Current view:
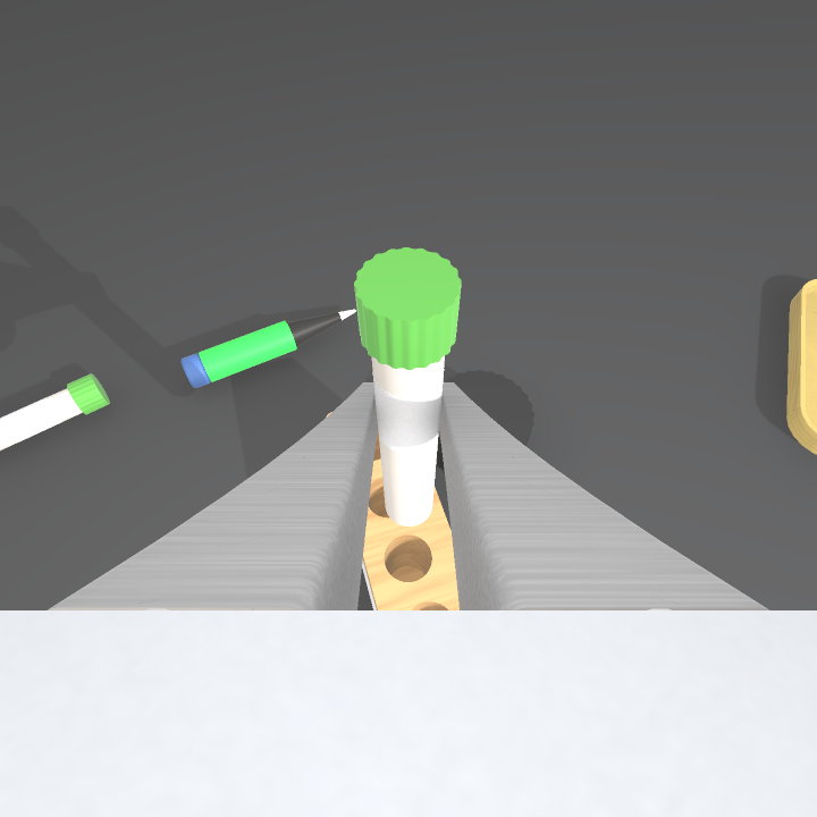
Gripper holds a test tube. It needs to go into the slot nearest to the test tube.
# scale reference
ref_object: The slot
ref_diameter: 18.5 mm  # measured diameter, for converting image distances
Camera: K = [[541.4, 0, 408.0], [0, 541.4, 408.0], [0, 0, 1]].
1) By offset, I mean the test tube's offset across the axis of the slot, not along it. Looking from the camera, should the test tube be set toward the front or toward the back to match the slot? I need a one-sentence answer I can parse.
It should be set toward the front.
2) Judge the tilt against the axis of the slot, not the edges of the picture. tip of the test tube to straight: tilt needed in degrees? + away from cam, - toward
+2°
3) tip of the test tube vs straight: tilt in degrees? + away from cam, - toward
-2°
